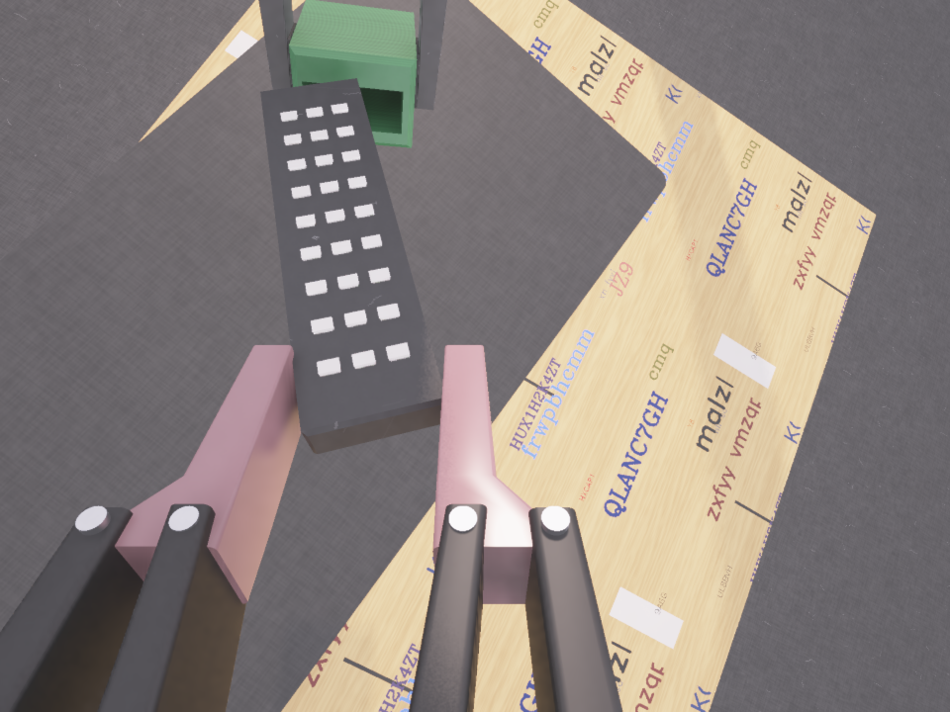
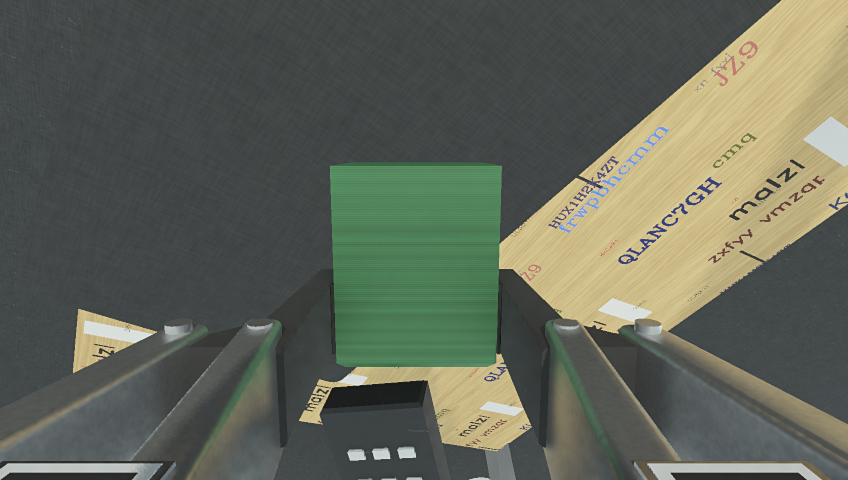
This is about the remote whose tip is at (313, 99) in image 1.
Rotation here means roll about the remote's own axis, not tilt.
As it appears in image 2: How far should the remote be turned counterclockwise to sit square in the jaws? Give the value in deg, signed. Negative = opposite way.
-1
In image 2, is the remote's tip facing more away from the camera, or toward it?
Toward
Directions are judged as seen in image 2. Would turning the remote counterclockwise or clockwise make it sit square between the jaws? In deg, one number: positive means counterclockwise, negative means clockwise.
-1
